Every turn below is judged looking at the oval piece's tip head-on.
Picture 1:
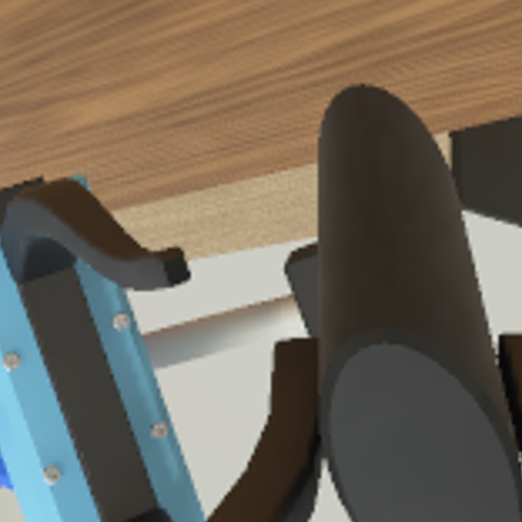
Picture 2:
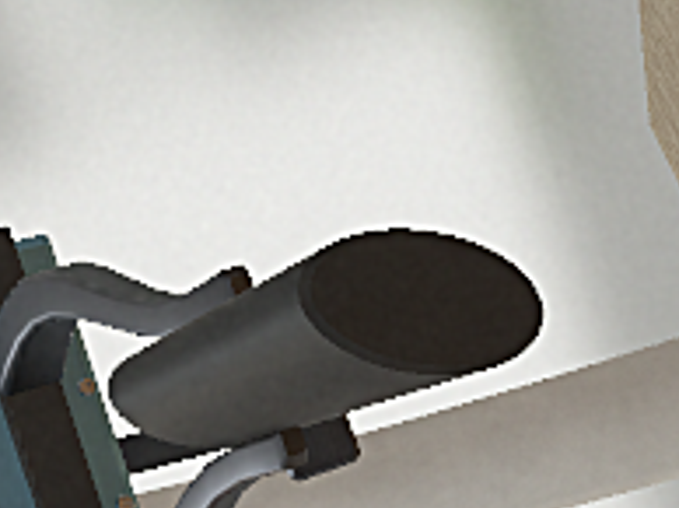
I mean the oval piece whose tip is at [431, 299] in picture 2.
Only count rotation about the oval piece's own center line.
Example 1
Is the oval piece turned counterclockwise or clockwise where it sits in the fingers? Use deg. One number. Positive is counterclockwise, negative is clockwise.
-18

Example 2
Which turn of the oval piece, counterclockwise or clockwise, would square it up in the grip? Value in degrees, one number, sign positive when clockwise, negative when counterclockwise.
-18

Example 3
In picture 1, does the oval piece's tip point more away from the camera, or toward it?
away
